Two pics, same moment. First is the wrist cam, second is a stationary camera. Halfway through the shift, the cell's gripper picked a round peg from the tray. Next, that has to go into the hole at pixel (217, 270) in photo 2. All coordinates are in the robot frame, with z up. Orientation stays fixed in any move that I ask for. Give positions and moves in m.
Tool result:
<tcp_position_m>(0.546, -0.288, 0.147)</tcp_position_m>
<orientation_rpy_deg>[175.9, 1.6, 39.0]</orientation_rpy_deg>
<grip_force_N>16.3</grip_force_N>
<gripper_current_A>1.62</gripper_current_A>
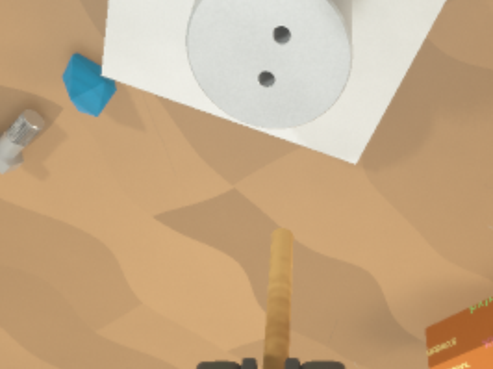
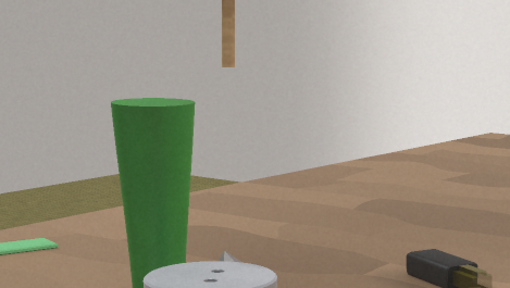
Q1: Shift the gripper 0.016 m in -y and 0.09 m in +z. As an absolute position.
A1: (0.546, -0.304, 0.237)
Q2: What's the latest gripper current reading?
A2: 1.62 A
